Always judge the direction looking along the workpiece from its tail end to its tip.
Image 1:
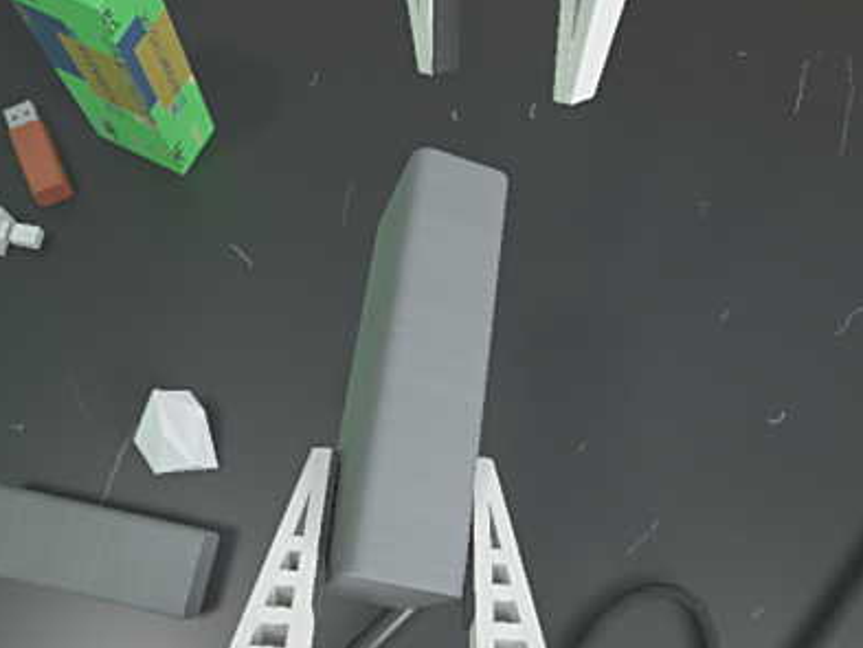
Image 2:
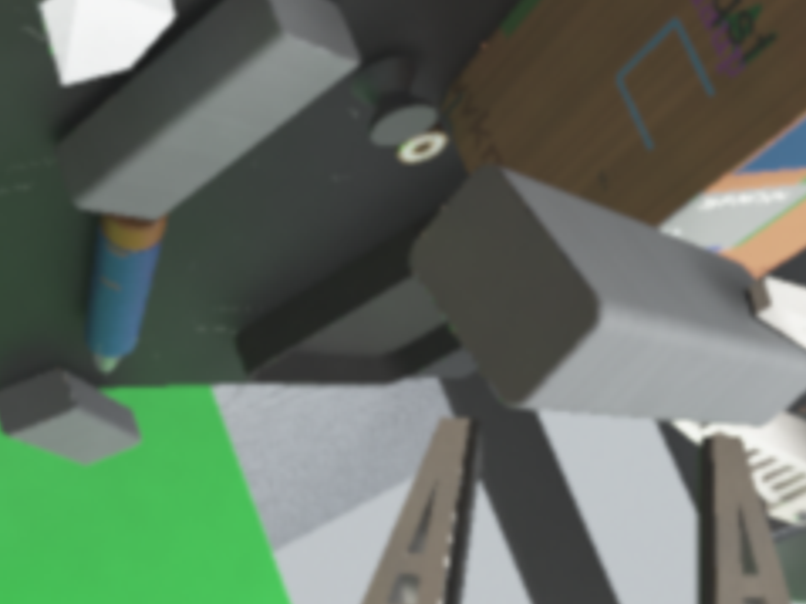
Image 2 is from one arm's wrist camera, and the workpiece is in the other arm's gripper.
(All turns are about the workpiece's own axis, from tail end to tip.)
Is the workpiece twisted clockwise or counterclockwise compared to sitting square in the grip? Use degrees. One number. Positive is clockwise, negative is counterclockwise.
16

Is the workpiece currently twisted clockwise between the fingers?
yes
